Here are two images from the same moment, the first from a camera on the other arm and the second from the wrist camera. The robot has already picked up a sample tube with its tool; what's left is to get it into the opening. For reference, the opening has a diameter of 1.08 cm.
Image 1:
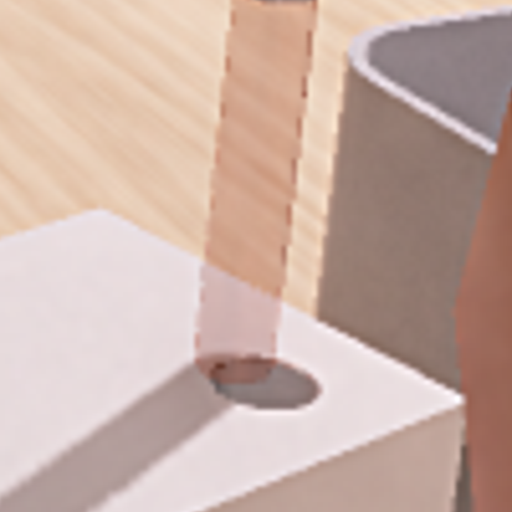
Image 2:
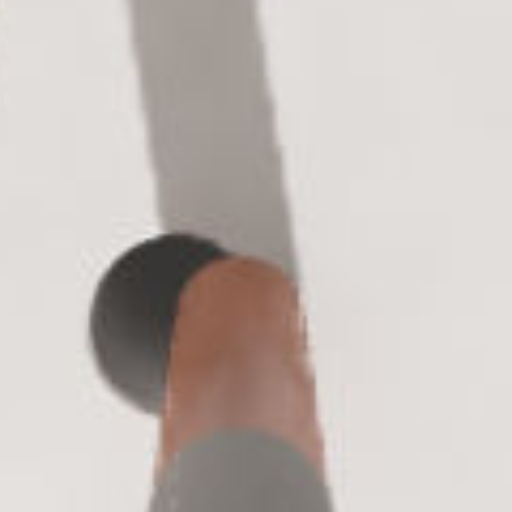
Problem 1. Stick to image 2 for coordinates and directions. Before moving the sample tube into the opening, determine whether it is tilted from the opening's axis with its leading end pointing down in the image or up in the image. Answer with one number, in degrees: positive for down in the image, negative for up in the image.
0
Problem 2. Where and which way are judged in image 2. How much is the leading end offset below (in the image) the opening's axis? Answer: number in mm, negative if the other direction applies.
-0.2
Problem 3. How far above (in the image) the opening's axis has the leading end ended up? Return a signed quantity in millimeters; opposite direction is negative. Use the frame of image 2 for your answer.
0.2
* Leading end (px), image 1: x=232, y=367
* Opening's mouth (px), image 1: x=265, y=383
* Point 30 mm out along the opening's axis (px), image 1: x=298, y=110
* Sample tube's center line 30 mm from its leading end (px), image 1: x=263, y=96
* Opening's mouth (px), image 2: x=175, y=323
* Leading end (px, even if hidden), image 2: x=240, y=320
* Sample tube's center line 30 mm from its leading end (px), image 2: x=240, y=454
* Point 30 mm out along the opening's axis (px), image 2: x=156, y=457
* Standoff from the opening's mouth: 0.2 mm
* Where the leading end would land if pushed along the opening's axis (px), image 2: x=240, y=320
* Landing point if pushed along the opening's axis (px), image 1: x=232, y=369
